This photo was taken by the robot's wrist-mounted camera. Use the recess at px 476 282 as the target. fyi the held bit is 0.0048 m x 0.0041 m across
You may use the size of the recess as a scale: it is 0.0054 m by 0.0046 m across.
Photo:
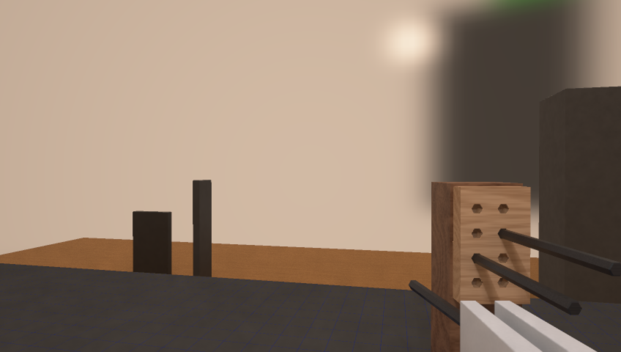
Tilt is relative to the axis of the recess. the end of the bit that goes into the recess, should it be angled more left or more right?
right

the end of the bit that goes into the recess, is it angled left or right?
left

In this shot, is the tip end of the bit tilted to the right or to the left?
It's tilted to the left.

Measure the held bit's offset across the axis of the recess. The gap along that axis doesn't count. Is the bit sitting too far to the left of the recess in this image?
Yes
